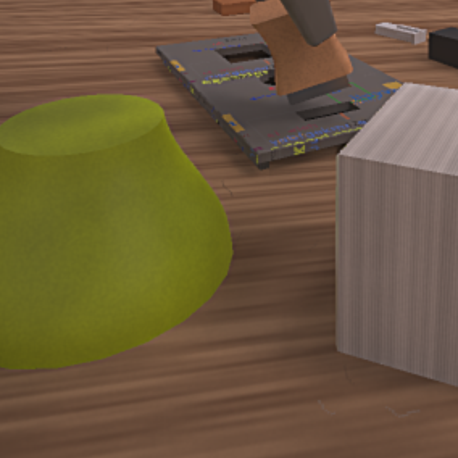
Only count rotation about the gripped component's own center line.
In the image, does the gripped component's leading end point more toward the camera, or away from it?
away
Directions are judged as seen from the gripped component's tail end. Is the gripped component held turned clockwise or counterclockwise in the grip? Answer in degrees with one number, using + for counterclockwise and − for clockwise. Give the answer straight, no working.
-22
